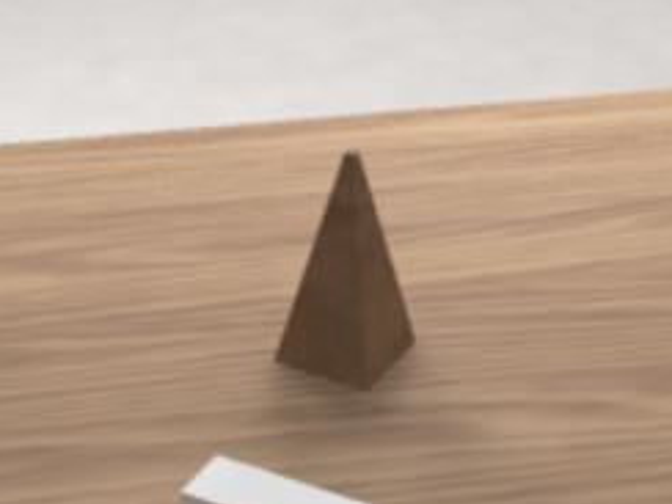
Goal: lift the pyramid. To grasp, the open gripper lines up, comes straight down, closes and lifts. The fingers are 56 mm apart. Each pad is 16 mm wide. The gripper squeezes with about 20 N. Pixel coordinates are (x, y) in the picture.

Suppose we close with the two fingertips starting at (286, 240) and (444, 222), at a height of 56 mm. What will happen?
It slips out as the fingers close.
